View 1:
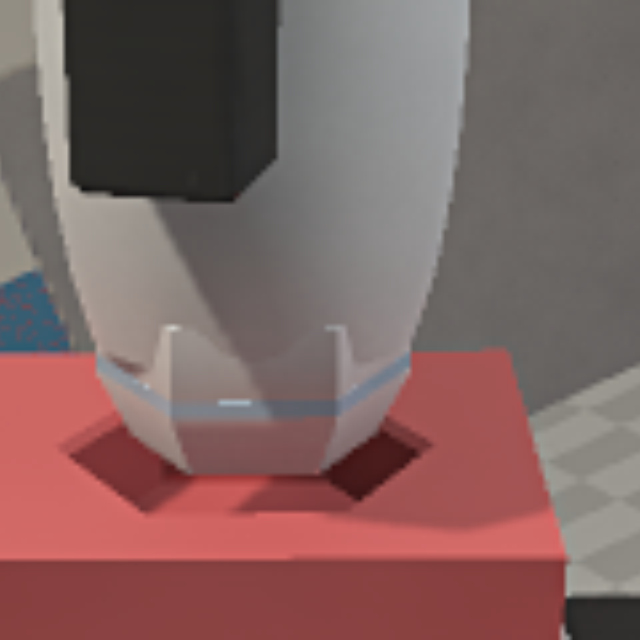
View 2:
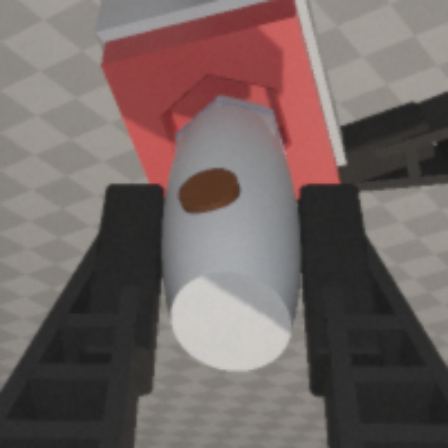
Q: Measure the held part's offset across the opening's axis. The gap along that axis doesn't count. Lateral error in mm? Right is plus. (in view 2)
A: 0.9 mm
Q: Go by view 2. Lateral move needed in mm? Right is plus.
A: -0.9 mm
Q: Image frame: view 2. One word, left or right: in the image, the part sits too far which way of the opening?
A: right
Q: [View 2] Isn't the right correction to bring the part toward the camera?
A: No
